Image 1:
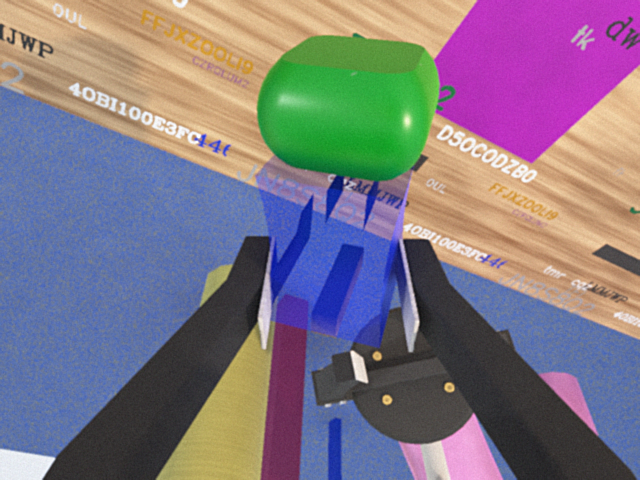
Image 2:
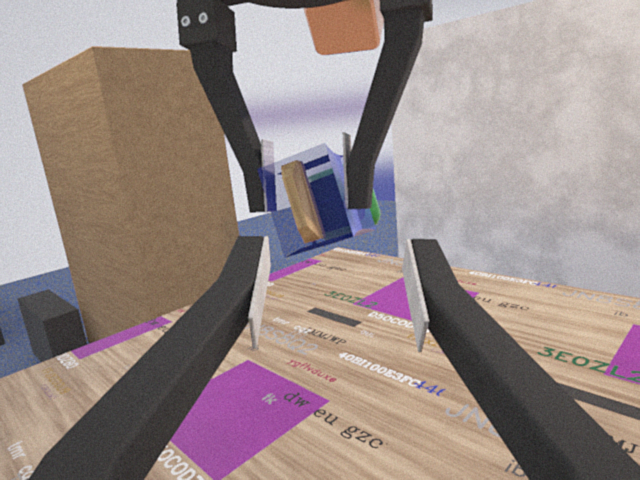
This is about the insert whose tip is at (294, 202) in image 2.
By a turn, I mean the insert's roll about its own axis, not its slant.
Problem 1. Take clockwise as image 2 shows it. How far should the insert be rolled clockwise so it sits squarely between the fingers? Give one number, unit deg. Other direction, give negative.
15.8
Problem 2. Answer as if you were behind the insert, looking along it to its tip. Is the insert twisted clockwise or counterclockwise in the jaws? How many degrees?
15.8° clockwise
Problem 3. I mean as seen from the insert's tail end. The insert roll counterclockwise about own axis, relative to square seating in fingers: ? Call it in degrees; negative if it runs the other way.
-15.8
